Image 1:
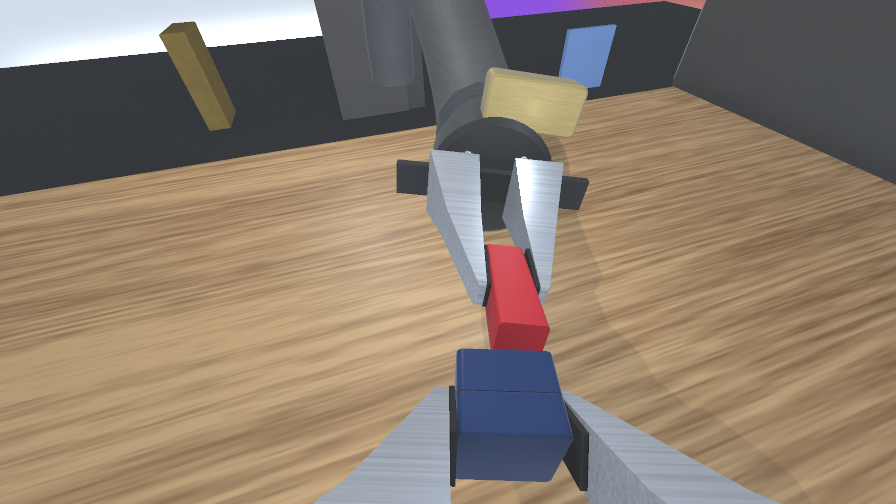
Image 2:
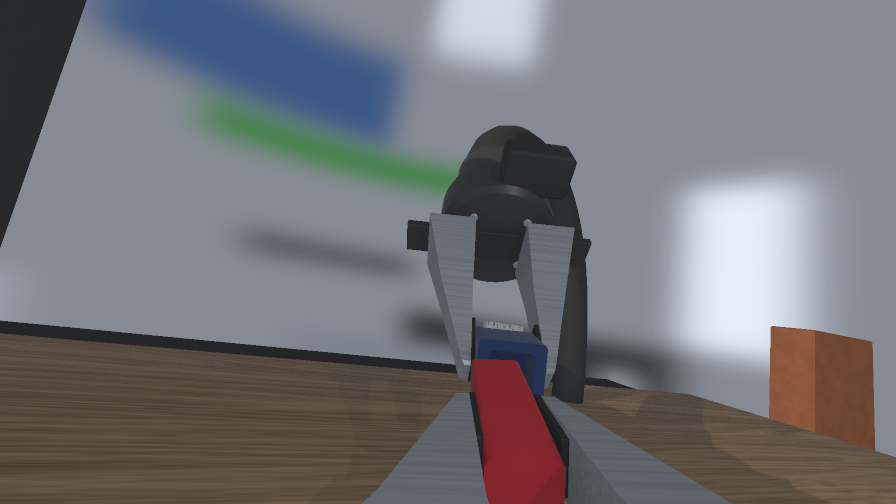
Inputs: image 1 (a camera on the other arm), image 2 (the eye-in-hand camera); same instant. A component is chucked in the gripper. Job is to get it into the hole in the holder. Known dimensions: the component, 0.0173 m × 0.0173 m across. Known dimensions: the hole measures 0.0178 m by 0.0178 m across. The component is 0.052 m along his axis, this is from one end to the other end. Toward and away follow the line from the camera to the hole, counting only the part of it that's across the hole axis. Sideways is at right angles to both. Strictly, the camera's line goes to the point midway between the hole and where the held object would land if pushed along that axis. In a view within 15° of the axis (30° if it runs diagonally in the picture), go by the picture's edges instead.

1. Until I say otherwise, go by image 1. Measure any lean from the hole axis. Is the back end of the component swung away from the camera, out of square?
Yes
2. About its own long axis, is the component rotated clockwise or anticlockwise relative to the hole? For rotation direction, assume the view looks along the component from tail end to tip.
Anticlockwise
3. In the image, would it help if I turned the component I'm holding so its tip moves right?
No
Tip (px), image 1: [519, 343]
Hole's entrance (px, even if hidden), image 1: [499, 377]
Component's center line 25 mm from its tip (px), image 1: [509, 297]
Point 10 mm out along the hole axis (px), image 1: [496, 350]
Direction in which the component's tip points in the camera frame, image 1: [-0.01, 0.51, -0.86]
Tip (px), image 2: [494, 382]
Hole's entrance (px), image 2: [510, 376]
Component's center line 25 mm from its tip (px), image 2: [504, 423]
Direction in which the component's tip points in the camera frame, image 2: [0.01, -0.10, 1.00]
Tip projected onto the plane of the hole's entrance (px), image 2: [490, 371]
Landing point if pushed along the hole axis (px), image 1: [525, 375]
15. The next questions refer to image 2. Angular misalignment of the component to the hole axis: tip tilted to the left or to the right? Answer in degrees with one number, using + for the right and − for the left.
3
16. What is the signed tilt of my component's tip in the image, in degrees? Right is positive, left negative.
3°
